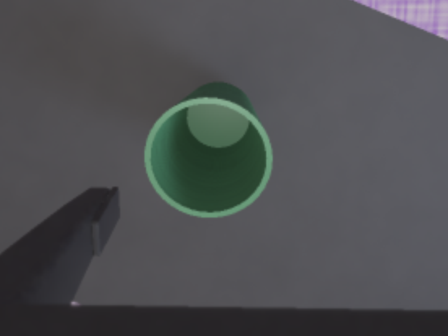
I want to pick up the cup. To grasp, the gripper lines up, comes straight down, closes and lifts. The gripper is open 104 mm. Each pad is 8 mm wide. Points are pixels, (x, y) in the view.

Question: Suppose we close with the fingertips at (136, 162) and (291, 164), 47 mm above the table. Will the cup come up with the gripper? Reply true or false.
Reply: true
